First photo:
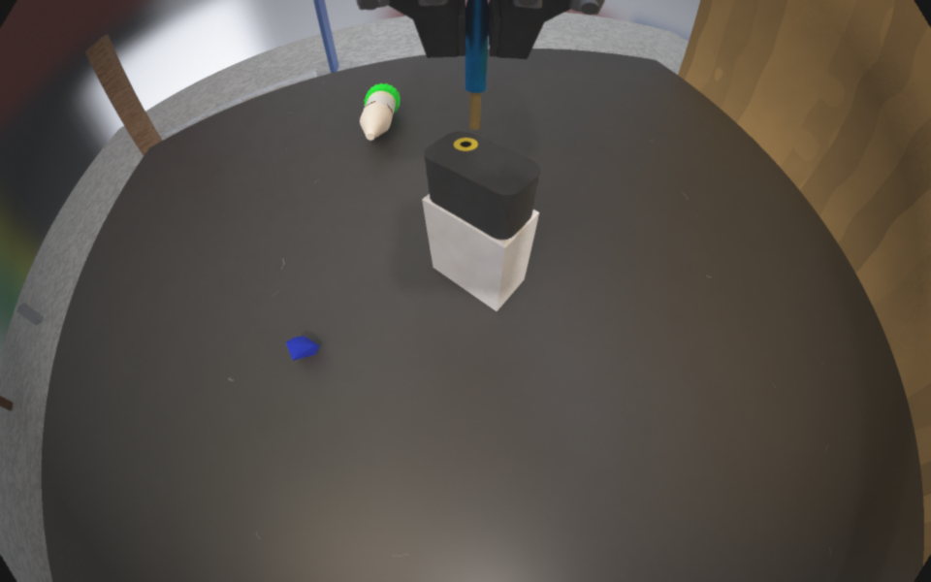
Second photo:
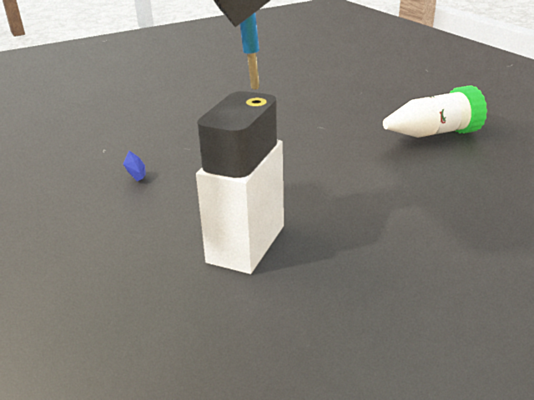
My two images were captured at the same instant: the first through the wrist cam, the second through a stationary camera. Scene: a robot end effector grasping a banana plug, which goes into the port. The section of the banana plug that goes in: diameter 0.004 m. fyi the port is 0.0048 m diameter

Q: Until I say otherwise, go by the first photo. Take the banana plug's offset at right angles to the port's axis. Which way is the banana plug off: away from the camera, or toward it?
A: toward

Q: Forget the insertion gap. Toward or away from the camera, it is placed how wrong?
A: Too much toward the camera

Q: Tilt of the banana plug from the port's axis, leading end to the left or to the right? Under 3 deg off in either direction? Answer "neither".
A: neither

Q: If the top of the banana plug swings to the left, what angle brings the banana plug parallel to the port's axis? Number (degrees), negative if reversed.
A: 1.0

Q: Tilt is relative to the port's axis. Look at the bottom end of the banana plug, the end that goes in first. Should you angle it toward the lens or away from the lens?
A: toward
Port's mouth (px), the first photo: [465, 144]
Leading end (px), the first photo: [474, 128]
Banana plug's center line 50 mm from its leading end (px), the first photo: [477, 3]
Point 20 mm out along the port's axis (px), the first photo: [464, 100]
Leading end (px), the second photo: [255, 88]
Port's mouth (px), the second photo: [256, 101]
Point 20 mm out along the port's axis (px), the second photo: [254, 61]
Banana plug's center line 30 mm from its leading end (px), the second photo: [248, 24]
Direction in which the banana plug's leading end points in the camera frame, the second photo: [0.09, 0.82, 0.56]
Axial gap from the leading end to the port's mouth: 8 mm
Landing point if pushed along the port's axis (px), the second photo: [256, 104]
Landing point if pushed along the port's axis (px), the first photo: [474, 145]
